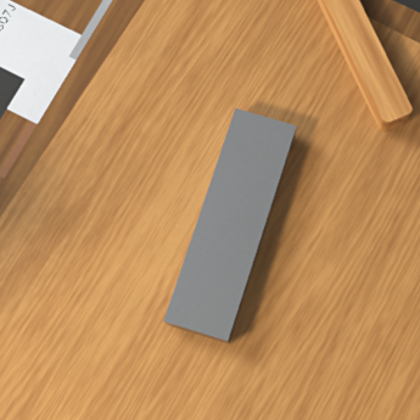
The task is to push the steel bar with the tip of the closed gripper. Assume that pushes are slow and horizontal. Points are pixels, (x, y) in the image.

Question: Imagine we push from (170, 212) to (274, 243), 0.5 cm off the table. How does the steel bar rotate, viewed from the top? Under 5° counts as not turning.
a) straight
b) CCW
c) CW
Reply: b
